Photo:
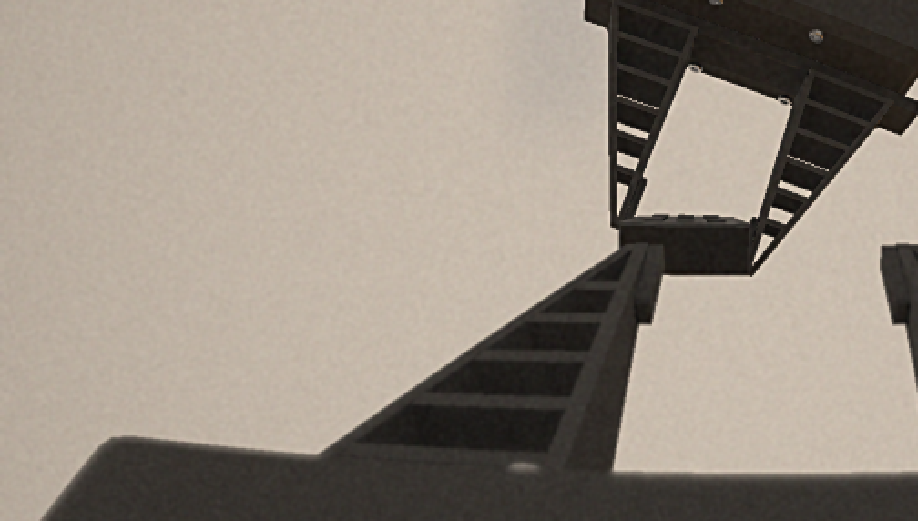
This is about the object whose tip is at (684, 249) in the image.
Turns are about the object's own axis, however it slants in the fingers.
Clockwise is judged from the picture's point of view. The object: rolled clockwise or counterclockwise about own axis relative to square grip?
Counterclockwise

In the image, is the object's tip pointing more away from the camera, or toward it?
Toward

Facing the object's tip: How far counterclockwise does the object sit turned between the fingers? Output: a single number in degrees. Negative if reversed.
18.9

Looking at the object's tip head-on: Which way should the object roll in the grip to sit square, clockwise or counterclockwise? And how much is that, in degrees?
Clockwise, 18.9 degrees
